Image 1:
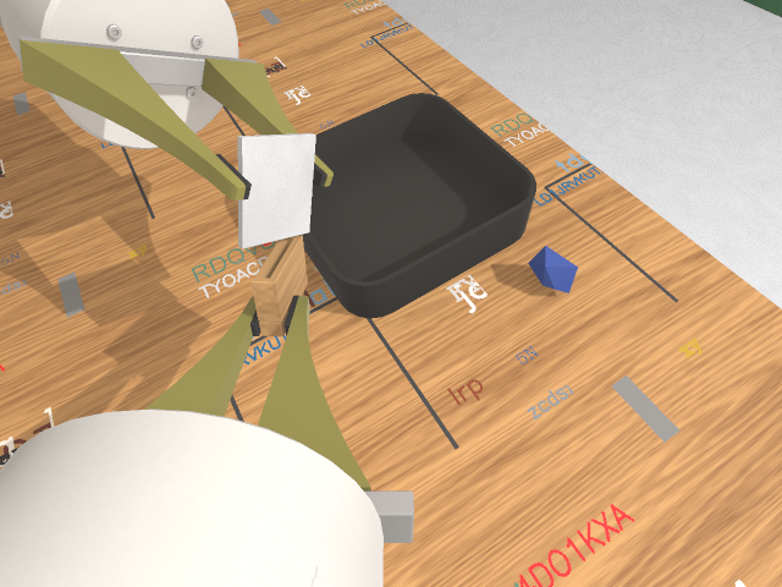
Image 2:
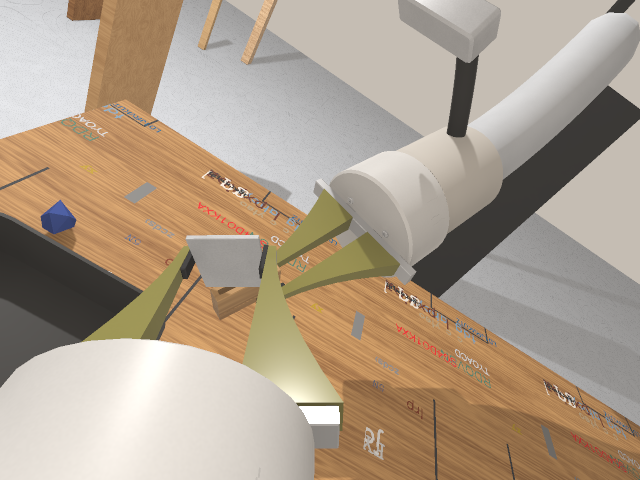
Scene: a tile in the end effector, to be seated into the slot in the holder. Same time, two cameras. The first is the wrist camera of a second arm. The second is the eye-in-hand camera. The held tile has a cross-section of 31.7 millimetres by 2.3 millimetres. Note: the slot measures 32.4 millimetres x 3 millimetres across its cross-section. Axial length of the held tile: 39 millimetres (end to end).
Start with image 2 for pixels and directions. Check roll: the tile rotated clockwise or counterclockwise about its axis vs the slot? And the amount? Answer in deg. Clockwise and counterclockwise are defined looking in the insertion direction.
35° clockwise

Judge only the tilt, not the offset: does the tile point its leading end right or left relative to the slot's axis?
right

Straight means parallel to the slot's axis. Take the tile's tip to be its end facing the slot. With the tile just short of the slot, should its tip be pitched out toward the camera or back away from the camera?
Back away from the camera

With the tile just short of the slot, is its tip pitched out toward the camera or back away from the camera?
Out toward the camera

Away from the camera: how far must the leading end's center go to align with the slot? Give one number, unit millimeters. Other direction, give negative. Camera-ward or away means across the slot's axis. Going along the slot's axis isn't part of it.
+5.4

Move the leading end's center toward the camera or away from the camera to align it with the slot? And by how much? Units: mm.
5.4 mm away
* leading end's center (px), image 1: (276, 239)
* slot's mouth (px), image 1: (279, 256)
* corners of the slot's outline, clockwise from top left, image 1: (286, 237), (294, 237), (269, 278), (261, 277)
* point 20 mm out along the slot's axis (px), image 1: (271, 205)
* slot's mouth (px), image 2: (246, 279)
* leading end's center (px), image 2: (237, 285)
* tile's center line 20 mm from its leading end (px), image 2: (230, 262)
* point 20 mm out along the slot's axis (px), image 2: (246, 258)
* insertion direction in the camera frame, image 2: [-0.15, 0.58, 0.80]
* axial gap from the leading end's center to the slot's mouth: 3.5 mm
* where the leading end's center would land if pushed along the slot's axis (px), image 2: (237, 288)
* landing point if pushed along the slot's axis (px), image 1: (277, 247)

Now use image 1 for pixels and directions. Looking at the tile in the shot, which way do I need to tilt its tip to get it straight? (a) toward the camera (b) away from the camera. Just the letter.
b

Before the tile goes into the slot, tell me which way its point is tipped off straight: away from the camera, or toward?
Toward
